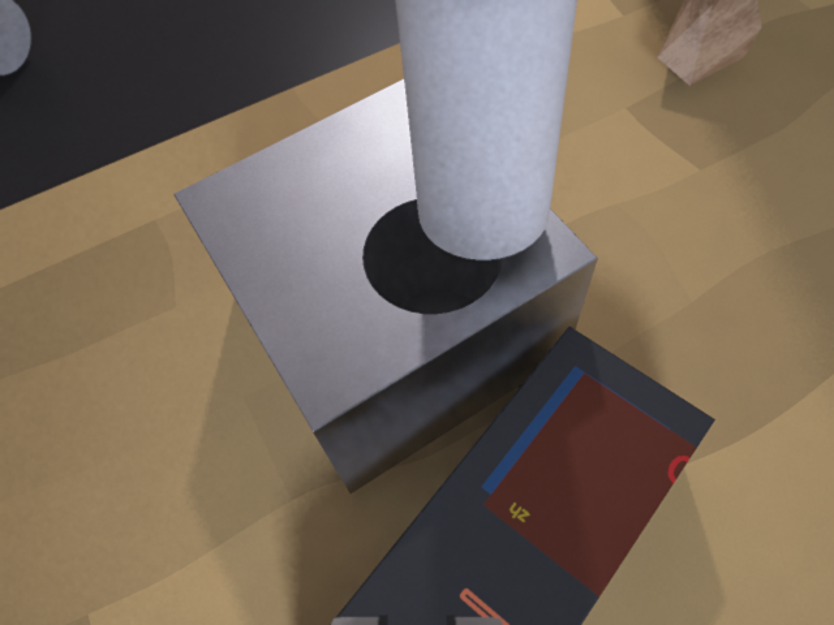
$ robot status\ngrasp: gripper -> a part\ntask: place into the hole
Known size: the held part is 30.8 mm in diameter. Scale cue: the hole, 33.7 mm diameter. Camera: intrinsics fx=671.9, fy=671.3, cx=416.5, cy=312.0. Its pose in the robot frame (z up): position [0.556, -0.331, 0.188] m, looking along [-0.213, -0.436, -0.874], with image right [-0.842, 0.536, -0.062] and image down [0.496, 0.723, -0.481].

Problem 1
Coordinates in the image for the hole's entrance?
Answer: [432, 252]

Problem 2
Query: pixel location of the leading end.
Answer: [483, 208]

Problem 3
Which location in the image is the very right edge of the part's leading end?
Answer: [549, 206]

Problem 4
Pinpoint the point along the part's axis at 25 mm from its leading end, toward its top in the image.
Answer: [484, 124]

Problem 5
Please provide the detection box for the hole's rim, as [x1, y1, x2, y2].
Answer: [363, 197, 503, 314]

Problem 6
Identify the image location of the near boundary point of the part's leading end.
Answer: [485, 259]

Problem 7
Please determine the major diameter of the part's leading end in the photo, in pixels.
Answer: 131

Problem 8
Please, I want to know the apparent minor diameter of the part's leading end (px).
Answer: 97

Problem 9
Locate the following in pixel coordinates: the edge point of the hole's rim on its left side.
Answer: [362, 254]

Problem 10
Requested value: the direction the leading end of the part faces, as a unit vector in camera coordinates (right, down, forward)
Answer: [0.07, 0.56, 0.83]

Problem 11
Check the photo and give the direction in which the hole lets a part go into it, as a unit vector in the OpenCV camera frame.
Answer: [0.06, 0.48, 0.87]

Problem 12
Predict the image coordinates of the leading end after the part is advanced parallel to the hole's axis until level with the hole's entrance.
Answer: [482, 224]

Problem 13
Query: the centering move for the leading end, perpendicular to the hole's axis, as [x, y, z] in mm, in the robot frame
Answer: [14.6, -0.2, 0.0]

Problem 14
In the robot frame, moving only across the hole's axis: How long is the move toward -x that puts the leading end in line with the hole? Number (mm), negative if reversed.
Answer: -14.6

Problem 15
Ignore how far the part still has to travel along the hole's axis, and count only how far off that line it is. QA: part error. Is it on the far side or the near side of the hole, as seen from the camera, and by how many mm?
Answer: Far side, 7.9 mm

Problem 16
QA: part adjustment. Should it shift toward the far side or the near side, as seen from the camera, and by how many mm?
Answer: Near side, 7.9 mm

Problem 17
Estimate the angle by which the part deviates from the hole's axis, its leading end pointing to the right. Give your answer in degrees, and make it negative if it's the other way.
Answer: 0.8

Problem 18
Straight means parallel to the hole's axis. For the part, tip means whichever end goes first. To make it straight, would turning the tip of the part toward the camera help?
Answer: No

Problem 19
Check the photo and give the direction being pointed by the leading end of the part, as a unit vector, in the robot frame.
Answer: [0.04, 0.08, -1.00]
